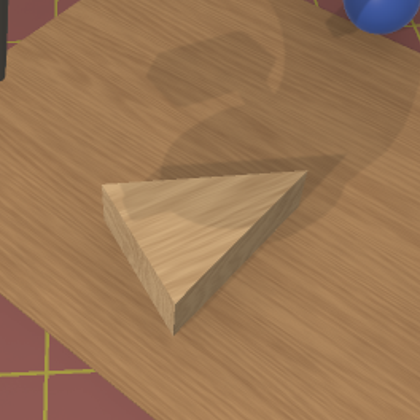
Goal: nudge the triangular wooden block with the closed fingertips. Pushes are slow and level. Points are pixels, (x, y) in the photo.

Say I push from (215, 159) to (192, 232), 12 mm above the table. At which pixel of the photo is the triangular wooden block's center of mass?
(194, 234)

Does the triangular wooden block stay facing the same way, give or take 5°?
Yes
